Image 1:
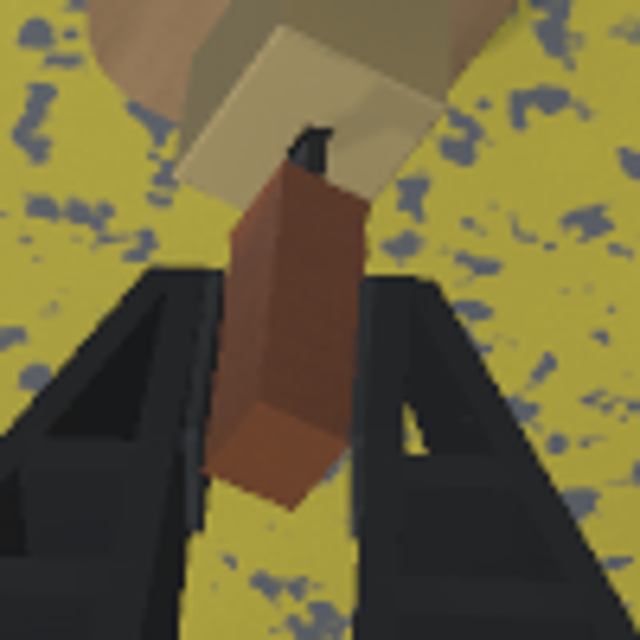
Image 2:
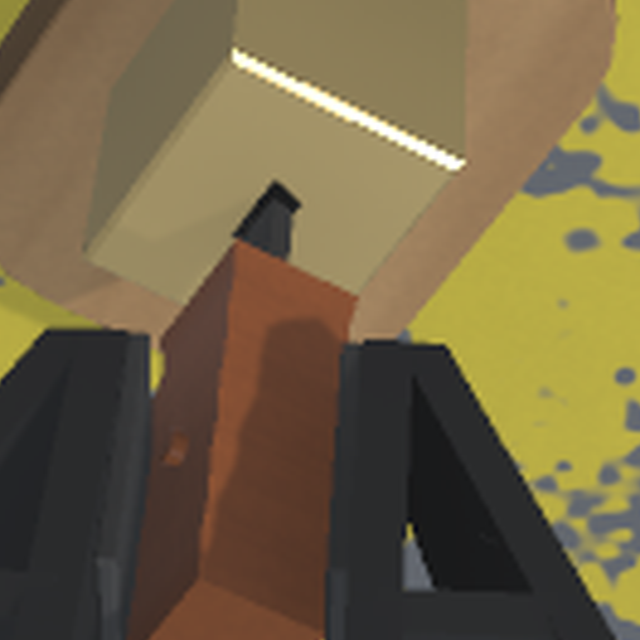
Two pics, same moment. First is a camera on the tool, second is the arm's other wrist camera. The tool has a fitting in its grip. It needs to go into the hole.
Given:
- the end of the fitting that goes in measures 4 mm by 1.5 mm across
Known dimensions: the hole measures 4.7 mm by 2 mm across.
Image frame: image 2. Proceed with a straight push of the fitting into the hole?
Yes. It's lined up and straight, so guide it straight in.
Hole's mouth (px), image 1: (307, 146)
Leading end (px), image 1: (306, 151)
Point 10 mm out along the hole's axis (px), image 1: (297, 234)
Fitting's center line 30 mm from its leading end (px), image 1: (277, 447)
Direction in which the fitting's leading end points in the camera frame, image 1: [0.04, -0.55, 0.84]
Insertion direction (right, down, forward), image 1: [0.05, -0.55, 0.83]
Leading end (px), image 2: (268, 223)
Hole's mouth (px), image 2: (269, 216)
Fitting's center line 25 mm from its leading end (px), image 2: (232, 560)
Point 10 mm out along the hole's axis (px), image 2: (257, 339)
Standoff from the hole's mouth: 1 mm
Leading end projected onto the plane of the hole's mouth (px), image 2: (269, 216)
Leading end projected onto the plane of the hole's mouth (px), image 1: (307, 146)
